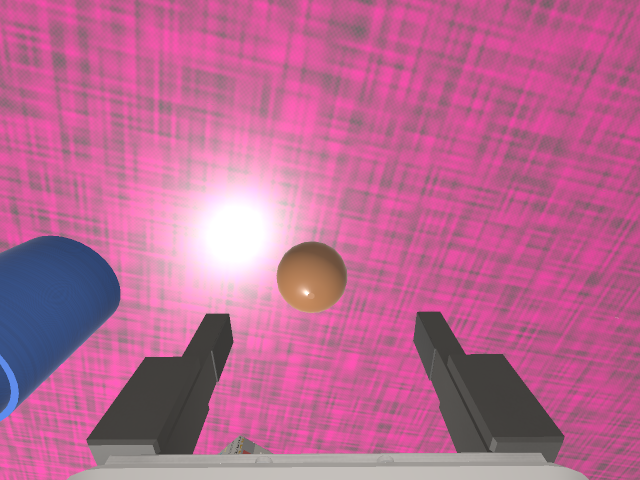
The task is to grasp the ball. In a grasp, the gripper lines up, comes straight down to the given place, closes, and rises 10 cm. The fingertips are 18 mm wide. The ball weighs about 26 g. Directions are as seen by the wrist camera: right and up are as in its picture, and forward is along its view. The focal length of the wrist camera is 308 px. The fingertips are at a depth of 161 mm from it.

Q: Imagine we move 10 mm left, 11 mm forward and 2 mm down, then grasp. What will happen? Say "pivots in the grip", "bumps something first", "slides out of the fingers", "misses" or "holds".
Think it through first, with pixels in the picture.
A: Open fingertips: [219, 325] and [391, 324]
Their height above the table: 48 mm
Way in: clear.
Between the pads: nothing. They close 6 mm short of it.
Answer: misses

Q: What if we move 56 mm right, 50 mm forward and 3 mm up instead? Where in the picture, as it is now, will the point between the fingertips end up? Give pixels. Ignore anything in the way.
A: [403, 302]

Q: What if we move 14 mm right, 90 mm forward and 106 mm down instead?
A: [339, 425]

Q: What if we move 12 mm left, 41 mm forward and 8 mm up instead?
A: [303, 296]
